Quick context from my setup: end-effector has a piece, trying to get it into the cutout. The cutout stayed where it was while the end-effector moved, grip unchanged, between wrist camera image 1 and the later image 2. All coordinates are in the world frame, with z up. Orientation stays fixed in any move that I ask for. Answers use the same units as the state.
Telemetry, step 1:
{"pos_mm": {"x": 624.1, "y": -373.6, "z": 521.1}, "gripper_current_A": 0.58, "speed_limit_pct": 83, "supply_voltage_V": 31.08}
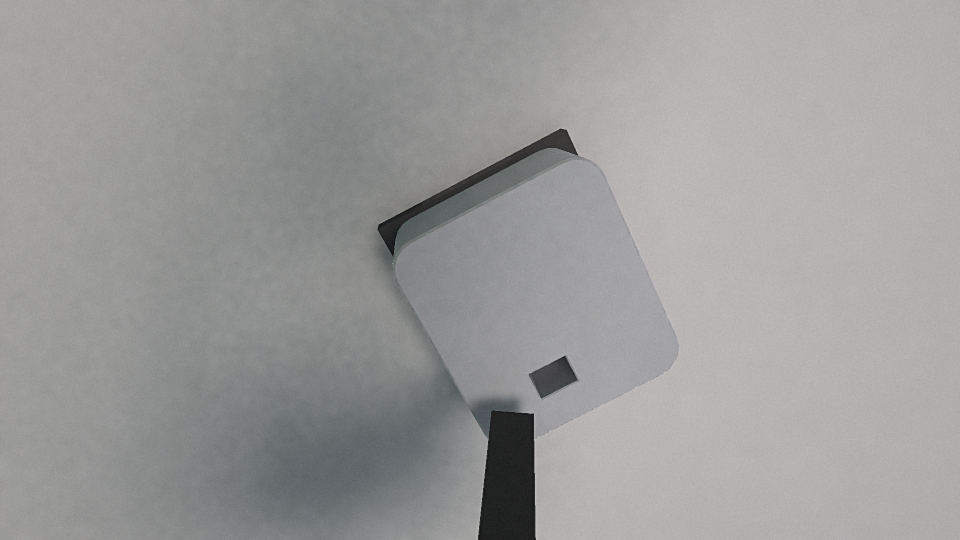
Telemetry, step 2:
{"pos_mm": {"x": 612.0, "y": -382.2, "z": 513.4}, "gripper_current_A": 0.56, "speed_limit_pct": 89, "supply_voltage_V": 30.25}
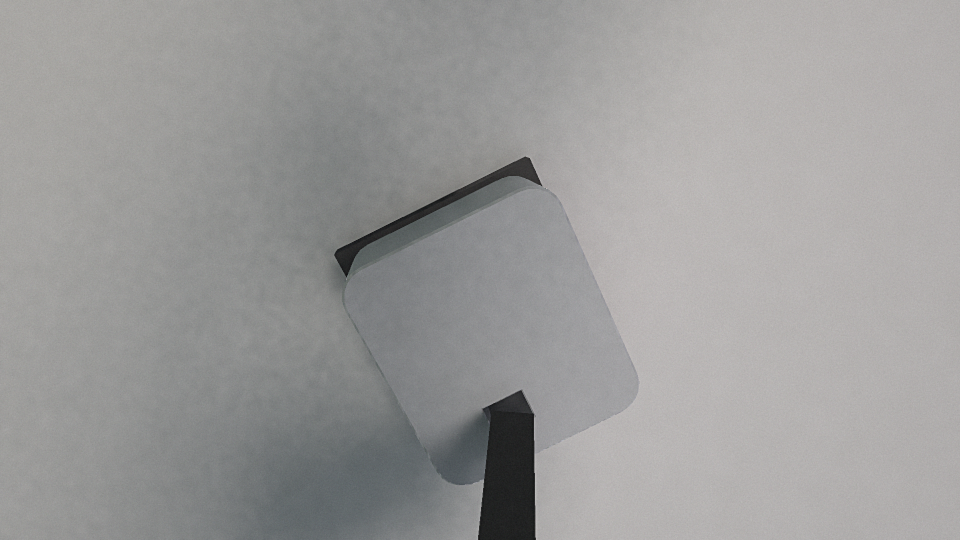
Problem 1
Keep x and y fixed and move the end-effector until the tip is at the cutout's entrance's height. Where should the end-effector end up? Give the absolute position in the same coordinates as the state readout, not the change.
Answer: {"x": 612.0, "y": -382.2, "z": 510.1}

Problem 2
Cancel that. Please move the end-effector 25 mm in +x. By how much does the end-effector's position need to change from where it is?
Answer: {"x": 25.0, "y": 0.0, "z": 0.0}
